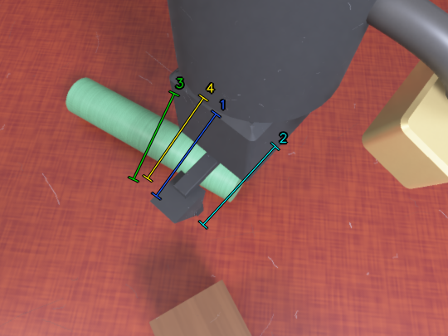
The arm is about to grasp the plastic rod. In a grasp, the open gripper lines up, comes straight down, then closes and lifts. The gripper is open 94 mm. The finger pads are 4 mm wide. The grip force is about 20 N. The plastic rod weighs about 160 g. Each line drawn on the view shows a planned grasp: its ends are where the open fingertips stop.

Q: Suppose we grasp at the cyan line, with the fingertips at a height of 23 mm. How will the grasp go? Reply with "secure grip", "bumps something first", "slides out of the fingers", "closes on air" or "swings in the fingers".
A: slides out of the fingers
